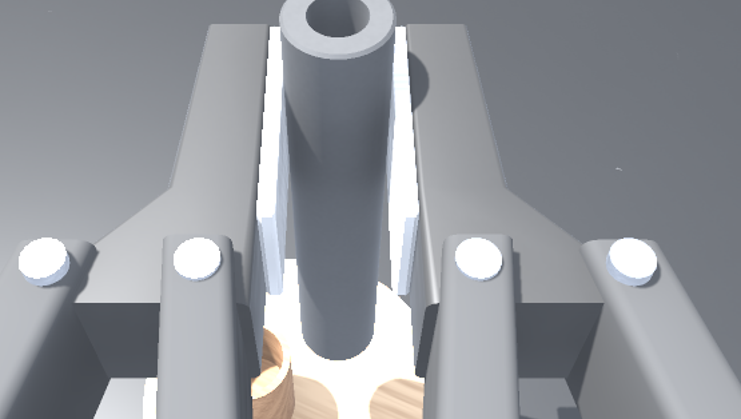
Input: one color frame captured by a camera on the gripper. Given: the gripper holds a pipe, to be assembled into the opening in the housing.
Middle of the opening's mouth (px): (247, 357)
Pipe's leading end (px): (337, 326)
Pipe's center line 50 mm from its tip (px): (337, 156)
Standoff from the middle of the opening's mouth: 8.6 mm
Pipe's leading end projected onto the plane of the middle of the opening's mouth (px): (337, 347)
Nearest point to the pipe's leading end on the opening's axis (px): (243, 337)
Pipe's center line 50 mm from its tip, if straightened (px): (337, 156)
